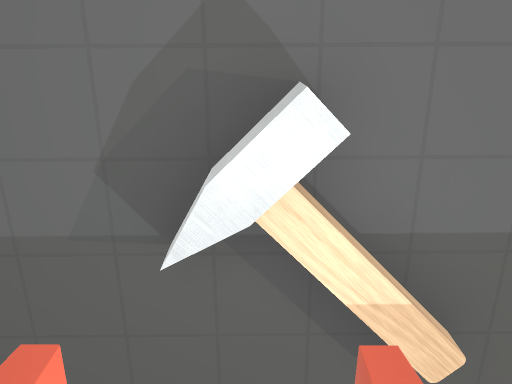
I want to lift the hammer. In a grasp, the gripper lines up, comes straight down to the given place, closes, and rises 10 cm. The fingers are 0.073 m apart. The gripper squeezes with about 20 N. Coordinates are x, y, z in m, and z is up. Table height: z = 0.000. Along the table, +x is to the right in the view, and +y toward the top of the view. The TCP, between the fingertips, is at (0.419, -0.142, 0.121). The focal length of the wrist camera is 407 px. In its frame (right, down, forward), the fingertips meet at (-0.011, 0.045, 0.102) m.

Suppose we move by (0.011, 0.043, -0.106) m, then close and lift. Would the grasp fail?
Yes.

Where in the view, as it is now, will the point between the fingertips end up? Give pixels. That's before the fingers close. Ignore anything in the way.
(254, 124)

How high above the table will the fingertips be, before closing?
0.014 m

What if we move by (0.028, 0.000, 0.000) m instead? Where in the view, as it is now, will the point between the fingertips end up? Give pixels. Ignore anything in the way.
(321, 370)

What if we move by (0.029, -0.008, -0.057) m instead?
(299, 278)

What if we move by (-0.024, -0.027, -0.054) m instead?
(167, 325)

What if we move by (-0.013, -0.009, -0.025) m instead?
(177, 334)

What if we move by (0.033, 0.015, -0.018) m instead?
(333, 280)
